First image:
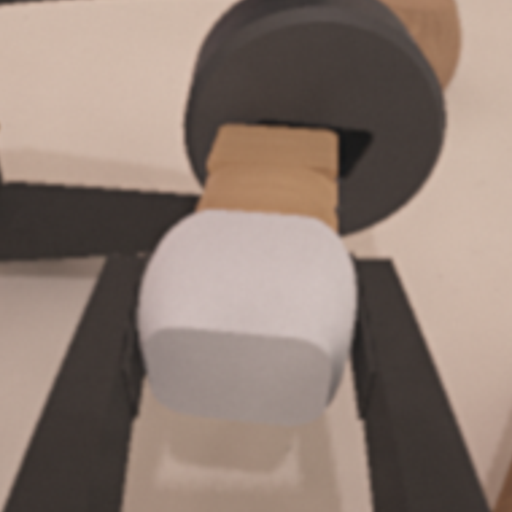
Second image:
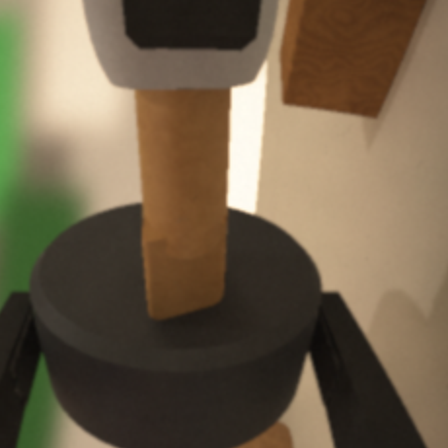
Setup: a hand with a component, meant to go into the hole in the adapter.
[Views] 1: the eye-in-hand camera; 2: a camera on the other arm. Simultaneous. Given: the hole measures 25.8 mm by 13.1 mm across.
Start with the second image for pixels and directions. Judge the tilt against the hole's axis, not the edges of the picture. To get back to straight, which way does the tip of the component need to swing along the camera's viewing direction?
Toward the camera
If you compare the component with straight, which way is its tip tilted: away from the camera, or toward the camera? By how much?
Away from the camera, 7 degrees
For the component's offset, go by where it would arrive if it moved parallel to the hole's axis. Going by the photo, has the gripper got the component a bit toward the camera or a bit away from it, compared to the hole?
A bit toward the camera, 7.8 mm.
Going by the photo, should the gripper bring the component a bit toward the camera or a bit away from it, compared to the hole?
A bit away from the camera, 7.8 mm.
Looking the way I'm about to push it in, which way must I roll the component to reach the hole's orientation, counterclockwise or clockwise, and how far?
Clockwise, 6°.
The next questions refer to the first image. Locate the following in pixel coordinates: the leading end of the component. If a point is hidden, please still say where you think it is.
x=277, y=152
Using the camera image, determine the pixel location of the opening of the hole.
x=312, y=152
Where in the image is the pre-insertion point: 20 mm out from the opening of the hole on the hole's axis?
x=320, y=203
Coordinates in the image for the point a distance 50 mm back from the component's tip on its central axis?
x=250, y=306
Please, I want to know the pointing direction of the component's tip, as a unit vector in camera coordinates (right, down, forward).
[0.13, -0.56, 0.82]
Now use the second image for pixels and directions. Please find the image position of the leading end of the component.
x=186, y=272
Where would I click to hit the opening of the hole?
x=190, y=258
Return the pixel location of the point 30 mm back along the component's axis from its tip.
x=183, y=117
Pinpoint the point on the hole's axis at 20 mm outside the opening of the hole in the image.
x=193, y=164
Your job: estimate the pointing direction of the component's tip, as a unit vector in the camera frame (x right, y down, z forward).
[0.03, 0.79, 0.61]
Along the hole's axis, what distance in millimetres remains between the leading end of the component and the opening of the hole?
1.7 mm
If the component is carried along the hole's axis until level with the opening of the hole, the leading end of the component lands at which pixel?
x=186, y=280
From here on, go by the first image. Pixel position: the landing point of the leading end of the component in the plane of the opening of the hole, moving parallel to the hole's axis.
x=277, y=148
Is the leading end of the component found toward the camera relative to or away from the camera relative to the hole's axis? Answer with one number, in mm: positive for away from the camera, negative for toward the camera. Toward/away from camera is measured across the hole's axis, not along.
-2.0
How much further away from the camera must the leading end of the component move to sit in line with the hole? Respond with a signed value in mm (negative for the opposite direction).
2.0
